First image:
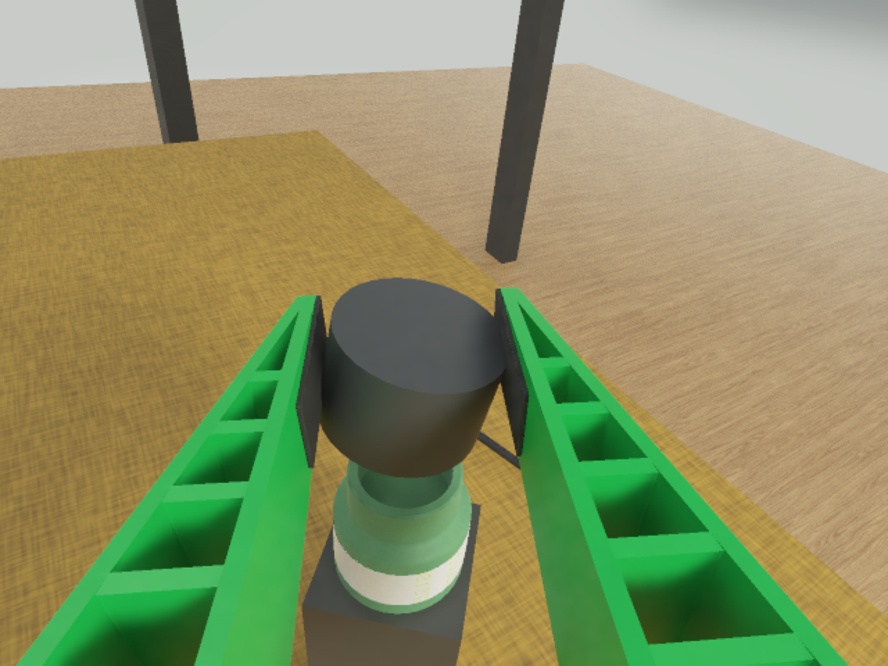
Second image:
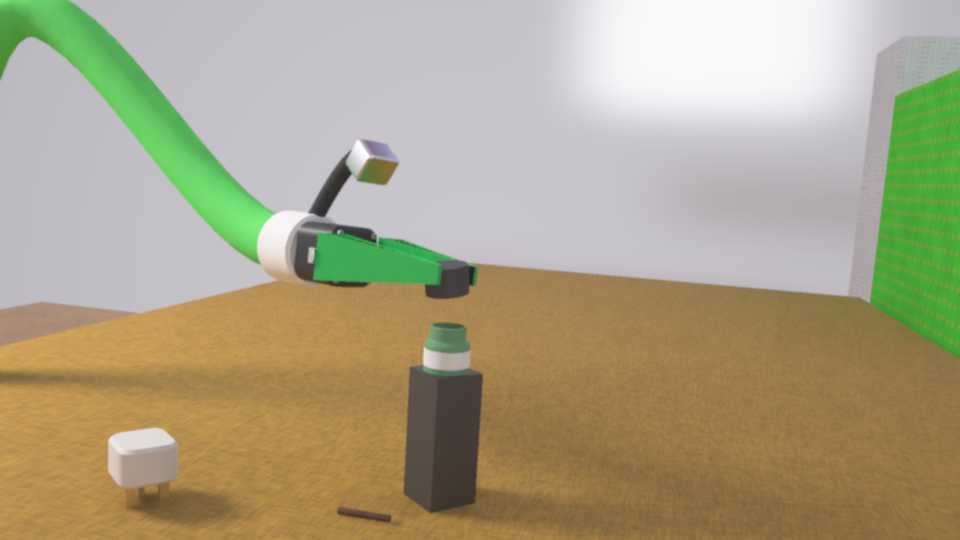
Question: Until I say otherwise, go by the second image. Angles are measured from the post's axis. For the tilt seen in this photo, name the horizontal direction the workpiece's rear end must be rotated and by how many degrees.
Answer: Right, 6.8°

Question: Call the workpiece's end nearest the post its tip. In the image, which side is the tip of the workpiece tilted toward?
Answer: Right

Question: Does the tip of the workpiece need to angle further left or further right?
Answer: Further left

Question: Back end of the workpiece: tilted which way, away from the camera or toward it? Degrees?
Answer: Toward the camera, 5.5°

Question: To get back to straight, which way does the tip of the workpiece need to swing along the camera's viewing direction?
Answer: Toward the camera

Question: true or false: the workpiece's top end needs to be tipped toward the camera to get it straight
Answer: false

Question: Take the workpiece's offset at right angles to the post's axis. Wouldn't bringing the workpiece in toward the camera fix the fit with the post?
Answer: Yes

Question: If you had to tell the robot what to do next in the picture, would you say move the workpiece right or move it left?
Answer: I'd say move it right.

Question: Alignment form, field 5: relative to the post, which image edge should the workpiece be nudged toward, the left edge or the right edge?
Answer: Right edge

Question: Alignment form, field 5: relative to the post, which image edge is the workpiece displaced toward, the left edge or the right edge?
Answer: Left edge
